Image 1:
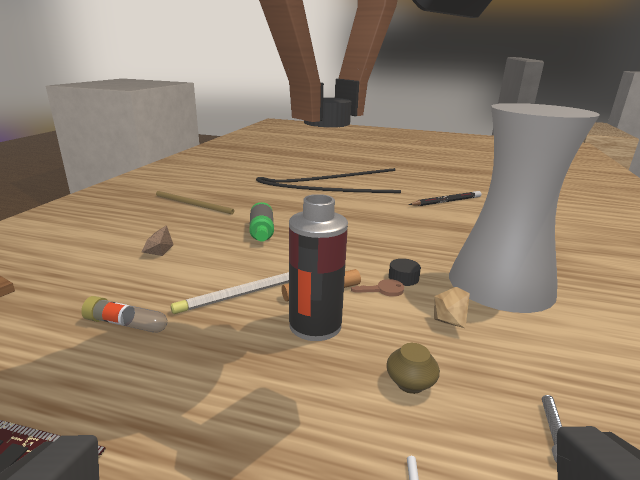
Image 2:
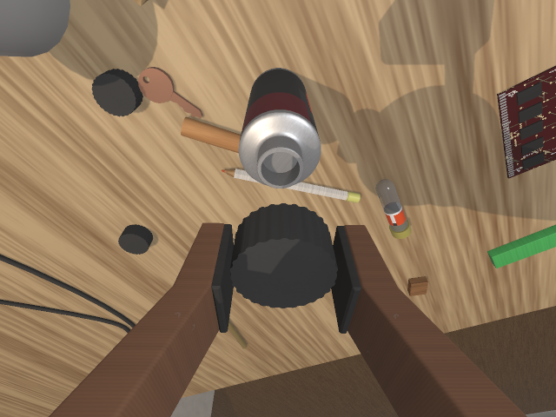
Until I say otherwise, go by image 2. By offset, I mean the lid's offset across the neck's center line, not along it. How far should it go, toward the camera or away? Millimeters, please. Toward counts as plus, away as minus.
-4.3 mm
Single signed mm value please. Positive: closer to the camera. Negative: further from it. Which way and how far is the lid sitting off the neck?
4.3
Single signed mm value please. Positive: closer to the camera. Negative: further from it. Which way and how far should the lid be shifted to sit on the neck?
-4.3
